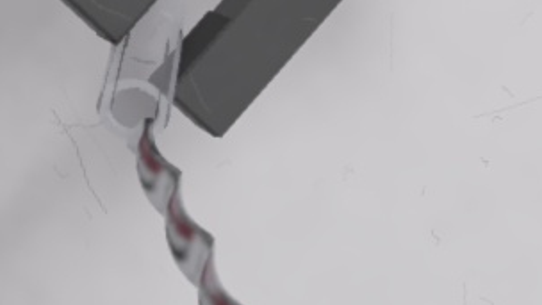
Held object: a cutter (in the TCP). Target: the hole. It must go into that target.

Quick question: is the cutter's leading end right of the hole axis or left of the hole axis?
right
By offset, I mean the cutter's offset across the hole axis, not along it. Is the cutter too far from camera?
No
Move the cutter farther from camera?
Yes
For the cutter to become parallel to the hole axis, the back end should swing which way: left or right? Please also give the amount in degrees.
20° left
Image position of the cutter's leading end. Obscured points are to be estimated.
(140,133)
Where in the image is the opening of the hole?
(133,110)
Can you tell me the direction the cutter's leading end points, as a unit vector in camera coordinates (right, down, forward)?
[-0.33, -0.60, 0.73]
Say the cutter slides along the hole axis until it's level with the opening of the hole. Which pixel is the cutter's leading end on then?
(148,90)
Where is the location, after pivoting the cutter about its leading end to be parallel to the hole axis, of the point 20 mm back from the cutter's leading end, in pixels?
(124,216)
